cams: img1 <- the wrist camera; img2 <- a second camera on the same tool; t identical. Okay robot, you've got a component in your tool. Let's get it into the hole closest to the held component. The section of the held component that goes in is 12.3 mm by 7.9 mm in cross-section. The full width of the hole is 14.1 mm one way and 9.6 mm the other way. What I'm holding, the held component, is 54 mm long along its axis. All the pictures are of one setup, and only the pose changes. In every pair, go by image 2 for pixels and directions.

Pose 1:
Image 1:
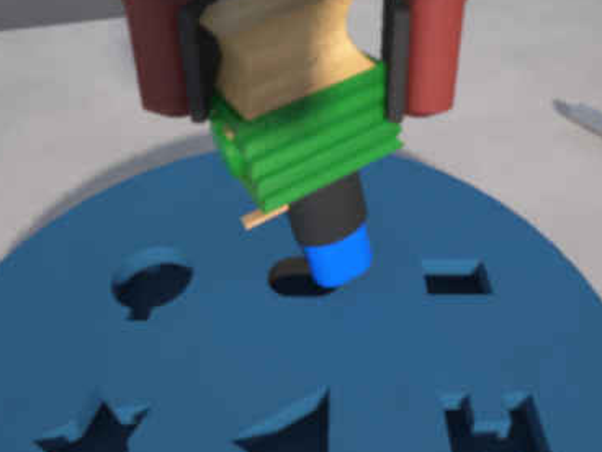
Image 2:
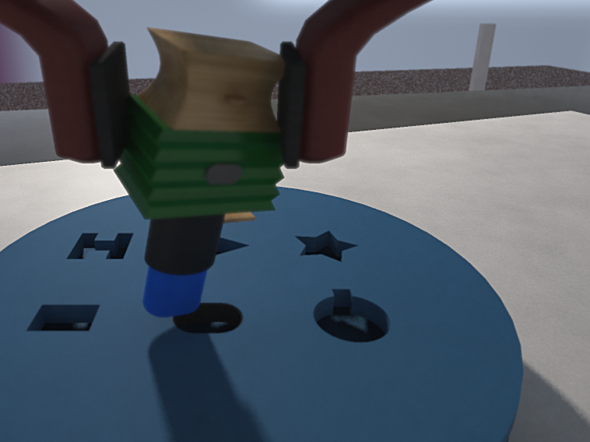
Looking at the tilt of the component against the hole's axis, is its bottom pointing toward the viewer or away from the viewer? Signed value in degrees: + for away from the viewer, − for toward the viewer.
3.9

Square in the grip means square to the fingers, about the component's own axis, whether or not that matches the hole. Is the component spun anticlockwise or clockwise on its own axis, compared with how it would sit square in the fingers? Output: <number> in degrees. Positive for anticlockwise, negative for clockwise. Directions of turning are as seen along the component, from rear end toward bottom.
28.2

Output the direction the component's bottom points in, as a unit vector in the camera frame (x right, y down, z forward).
[-0.20, 0.91, 0.37]

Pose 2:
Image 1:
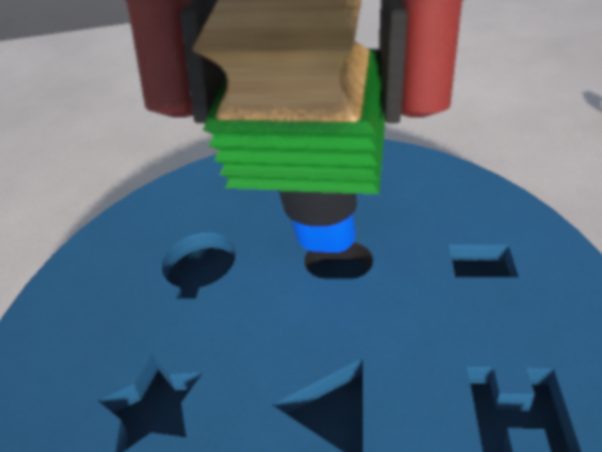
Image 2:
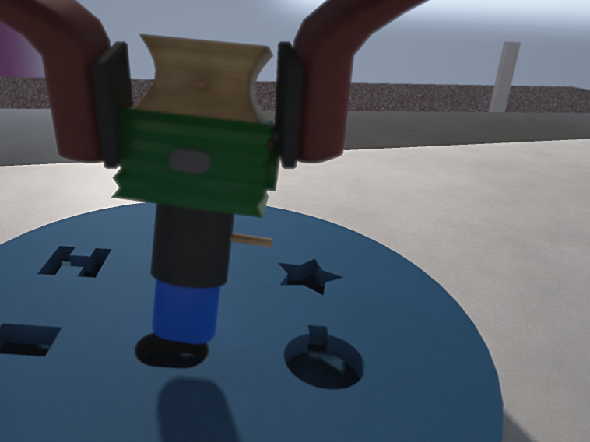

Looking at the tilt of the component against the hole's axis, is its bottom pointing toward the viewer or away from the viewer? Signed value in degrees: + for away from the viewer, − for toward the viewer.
-10.2

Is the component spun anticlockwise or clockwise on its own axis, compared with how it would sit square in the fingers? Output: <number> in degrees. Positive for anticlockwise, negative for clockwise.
-7.6

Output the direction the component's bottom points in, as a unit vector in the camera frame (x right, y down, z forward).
[-0.11, 0.98, 0.15]

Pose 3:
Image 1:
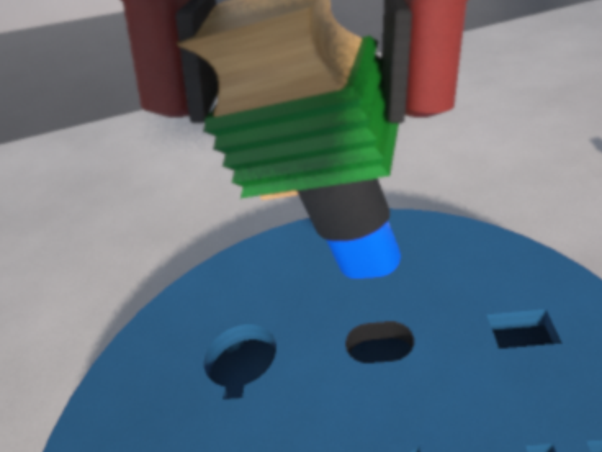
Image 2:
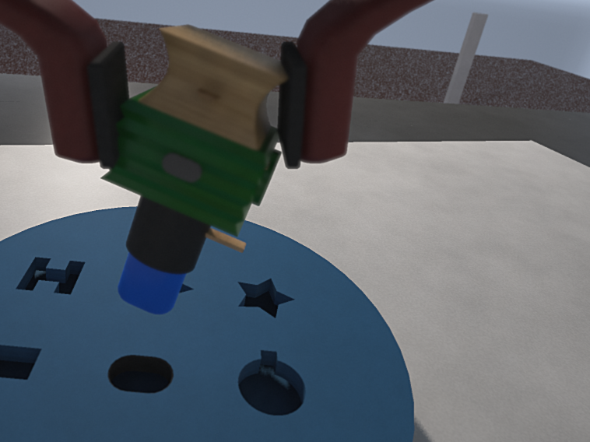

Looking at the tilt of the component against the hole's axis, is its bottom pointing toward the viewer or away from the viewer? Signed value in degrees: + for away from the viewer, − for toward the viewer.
-0.6

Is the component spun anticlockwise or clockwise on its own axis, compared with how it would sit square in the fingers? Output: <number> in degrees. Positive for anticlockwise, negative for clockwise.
-12.3

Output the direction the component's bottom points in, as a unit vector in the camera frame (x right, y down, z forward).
[-0.34, 0.87, 0.37]

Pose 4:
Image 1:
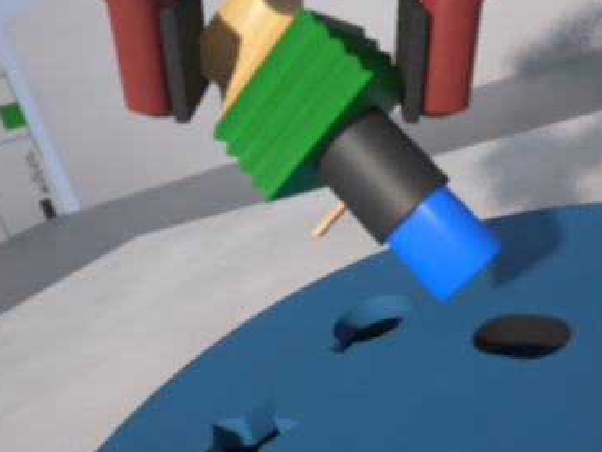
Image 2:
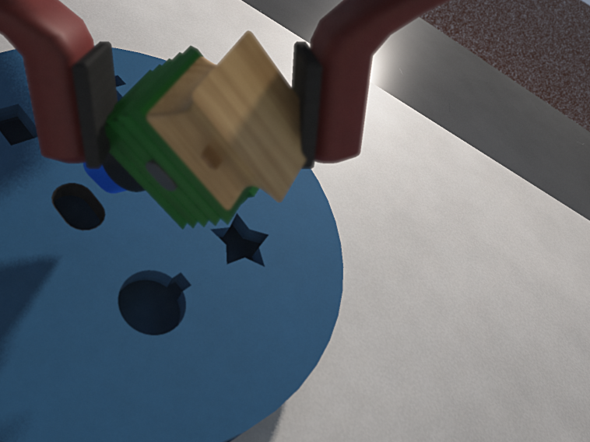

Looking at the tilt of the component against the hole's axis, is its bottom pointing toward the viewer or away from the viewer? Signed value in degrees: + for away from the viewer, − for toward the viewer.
24.6

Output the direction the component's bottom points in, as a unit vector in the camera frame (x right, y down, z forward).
[-0.64, 0.16, 0.75]
